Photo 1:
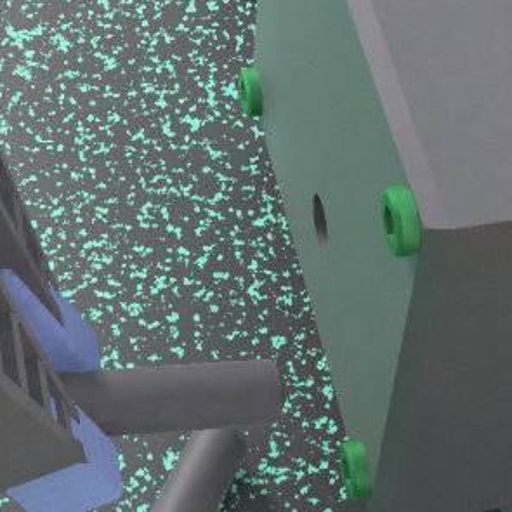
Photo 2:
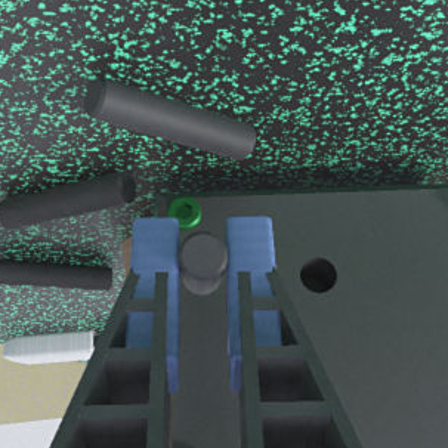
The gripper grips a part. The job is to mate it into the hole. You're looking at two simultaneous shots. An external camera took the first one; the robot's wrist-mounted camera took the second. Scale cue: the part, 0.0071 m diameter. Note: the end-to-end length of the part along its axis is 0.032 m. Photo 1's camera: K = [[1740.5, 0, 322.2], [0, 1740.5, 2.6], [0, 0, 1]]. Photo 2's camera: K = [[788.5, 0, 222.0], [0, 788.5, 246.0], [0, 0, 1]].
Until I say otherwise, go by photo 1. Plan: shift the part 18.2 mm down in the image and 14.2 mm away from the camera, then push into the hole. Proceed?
Not yet. That move goes the wrong way. Tilt the part's back end 6 deg down in the image and 10 deg away from the camera, pivoting on its tip. Shift the part 18.2 mm up in the image and 14.2 mm away from the camera. Then guide it straight in.
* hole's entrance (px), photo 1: (320, 223)
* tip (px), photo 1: (276, 391)
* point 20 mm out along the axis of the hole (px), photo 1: (157, 248)
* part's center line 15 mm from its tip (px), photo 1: (144, 400)
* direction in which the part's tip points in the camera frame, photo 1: [0.94, 0.01, 0.35]
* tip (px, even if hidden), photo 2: (202, 275)
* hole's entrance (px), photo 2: (318, 275)
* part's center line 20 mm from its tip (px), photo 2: (202, 264)
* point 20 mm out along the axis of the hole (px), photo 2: (334, 242)
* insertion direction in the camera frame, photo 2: [-0.02, 0.32, 0.95]
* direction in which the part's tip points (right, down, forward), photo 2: [-0.03, 0.12, 0.99]
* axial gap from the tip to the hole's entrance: 10.8 mm
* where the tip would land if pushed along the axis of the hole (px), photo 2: (202, 291)
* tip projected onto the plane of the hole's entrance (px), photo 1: (369, 375)

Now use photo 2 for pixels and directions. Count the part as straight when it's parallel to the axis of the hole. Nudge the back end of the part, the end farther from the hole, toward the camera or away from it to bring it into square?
Away from it

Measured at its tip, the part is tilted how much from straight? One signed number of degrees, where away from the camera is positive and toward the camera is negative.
+11°
